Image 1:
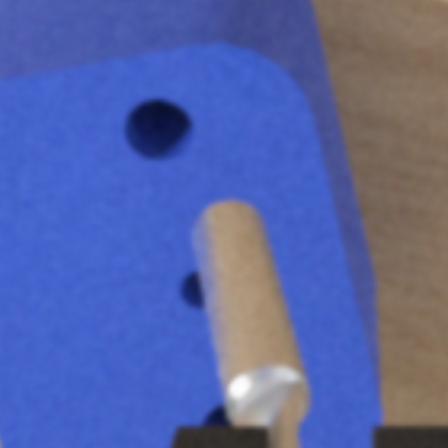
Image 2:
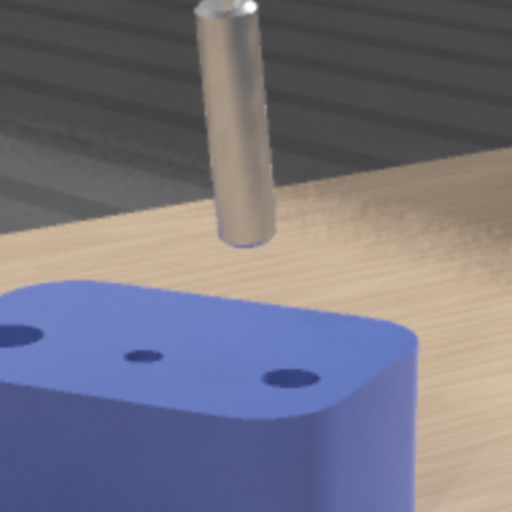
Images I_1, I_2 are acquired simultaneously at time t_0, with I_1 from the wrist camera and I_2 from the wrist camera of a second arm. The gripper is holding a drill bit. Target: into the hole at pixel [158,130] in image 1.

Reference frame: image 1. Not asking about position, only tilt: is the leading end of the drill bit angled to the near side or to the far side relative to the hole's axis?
Far side

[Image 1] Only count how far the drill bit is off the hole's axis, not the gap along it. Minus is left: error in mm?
9.0 mm

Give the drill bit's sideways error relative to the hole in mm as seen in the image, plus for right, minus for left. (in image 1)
+9.0 mm
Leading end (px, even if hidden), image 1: [228, 228]
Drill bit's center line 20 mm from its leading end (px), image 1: [253, 336]
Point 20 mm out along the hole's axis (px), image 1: [143, 221]
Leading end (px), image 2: [248, 238]
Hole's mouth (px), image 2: [290, 378]
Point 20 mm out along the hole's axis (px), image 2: [290, 233]
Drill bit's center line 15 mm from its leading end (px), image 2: [237, 127]
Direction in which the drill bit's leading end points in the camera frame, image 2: [0.09, 0.85, 0.52]
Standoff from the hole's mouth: 21.3 mm
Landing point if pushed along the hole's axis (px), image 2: [248, 395]
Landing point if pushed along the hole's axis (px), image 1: [236, 131]

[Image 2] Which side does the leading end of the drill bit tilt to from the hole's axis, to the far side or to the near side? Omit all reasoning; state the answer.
Far side

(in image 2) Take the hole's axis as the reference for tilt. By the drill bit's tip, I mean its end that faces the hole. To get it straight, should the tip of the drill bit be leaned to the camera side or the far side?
Lean it 8° to the camera side.
